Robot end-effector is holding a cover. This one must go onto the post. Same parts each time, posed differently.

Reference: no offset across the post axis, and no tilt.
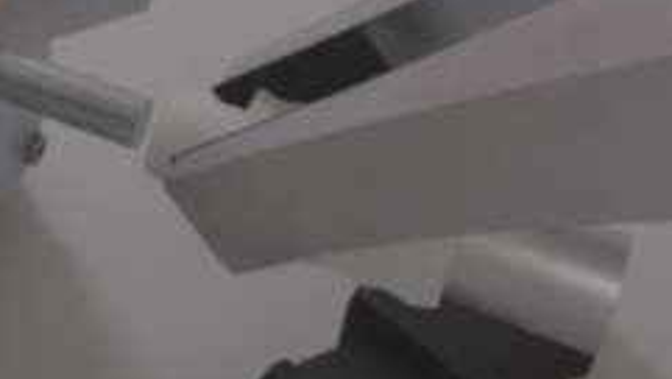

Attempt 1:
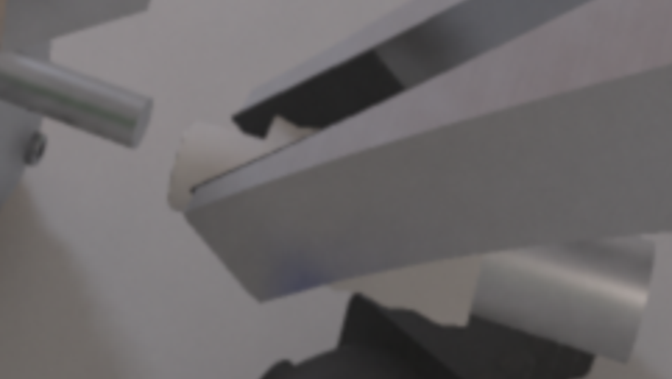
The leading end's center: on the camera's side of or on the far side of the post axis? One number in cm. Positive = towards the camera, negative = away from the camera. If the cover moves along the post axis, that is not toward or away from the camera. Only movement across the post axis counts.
-0.30
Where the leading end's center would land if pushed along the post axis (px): [138, 148]

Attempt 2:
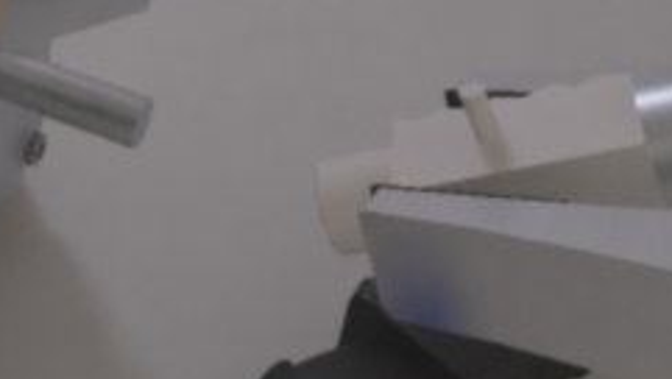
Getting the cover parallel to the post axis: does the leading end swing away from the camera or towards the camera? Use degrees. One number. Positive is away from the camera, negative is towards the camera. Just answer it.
-11
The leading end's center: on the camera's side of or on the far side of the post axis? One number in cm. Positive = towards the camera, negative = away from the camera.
-0.20
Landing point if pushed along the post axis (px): [140, 138]
